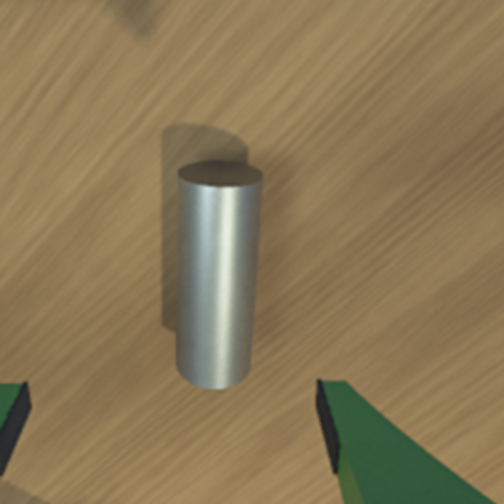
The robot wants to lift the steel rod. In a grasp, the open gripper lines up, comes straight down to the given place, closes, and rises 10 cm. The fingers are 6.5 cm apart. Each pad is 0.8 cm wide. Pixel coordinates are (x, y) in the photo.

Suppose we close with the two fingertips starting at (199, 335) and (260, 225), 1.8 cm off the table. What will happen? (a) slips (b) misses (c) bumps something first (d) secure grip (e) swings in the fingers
c
